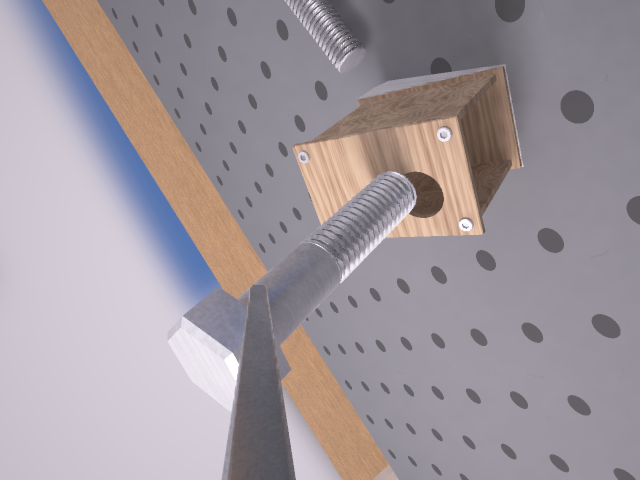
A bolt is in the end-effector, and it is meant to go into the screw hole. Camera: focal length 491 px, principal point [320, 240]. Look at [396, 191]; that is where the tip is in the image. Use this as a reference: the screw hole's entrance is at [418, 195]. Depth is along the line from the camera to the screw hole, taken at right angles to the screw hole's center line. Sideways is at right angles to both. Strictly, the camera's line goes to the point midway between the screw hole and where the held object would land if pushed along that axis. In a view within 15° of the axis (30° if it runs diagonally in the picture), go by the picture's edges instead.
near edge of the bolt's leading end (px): [407, 178]
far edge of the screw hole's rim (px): [404, 210]
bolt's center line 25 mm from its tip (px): [363, 222]
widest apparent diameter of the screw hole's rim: 52 px
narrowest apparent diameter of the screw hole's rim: 43 px
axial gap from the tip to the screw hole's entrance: 1 mm

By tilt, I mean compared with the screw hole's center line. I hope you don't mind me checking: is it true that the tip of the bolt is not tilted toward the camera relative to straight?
No

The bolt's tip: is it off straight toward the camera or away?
Toward, by 5.7°.

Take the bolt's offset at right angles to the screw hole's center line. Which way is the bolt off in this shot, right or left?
It's off to the left.

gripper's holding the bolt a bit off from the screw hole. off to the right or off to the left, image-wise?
to the left

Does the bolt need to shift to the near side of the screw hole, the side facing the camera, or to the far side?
near

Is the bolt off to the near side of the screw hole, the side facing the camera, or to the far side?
far

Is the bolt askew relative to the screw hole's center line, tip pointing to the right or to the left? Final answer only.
right

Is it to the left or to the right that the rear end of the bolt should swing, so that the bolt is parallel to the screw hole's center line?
right
